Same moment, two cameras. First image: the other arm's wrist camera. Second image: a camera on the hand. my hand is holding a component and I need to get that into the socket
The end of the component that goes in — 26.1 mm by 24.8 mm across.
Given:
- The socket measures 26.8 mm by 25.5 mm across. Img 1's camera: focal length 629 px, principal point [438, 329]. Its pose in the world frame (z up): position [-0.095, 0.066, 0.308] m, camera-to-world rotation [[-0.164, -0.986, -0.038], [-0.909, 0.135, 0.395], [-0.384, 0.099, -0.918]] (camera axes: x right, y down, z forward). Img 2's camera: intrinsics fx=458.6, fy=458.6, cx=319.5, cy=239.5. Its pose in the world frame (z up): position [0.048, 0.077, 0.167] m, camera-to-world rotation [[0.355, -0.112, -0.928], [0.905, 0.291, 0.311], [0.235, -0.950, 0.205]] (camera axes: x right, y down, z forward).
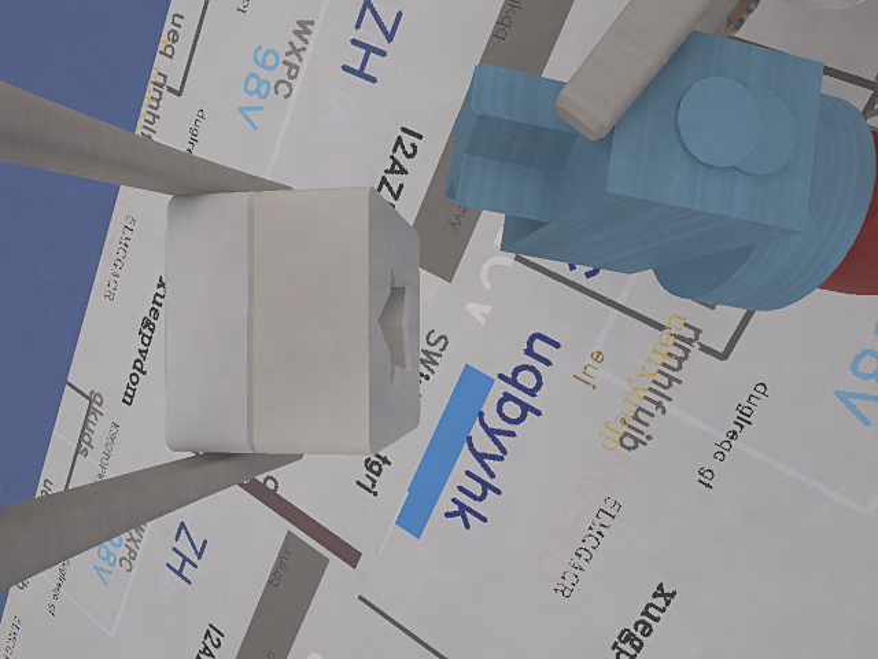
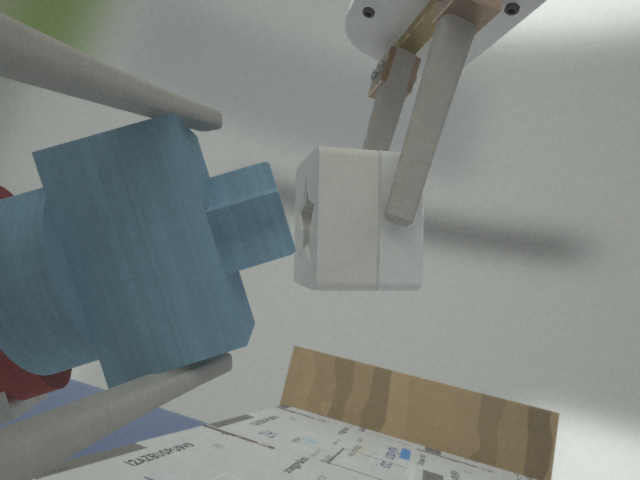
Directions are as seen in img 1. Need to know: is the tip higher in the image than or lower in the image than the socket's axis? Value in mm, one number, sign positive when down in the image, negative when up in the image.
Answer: -33.2
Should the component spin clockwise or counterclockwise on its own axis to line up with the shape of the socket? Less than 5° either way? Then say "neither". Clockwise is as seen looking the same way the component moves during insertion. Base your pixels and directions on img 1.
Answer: neither
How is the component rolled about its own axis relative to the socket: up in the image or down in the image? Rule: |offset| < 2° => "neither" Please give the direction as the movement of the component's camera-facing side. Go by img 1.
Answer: neither
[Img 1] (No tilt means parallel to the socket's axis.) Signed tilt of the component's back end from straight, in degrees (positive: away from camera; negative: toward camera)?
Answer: +17°
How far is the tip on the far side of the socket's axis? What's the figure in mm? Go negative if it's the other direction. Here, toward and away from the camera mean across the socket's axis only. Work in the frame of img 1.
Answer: 6.1
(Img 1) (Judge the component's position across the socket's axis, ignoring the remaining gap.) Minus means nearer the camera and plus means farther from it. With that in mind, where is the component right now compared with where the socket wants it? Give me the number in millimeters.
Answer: +6.1 mm
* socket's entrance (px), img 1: [398, 325]
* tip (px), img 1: [460, 140]
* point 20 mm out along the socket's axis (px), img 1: [507, 323]
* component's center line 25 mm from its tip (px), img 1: [587, 166]
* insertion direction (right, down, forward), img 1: [-0.99, 0.01, 0.15]
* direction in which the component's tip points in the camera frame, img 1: [-0.97, -0.15, -0.17]
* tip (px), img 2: [284, 211]
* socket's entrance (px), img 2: [304, 221]
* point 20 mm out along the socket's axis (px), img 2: [245, 219]
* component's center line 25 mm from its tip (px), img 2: [190, 239]
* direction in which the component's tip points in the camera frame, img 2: [0.95, -0.29, 0.06]
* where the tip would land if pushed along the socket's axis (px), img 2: [328, 212]
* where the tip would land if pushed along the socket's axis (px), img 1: [397, 144]
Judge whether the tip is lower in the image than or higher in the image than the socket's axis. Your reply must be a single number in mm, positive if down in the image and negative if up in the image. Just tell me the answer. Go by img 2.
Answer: -2.9
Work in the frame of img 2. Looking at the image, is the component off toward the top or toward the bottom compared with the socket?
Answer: It's off toward the top of the image.
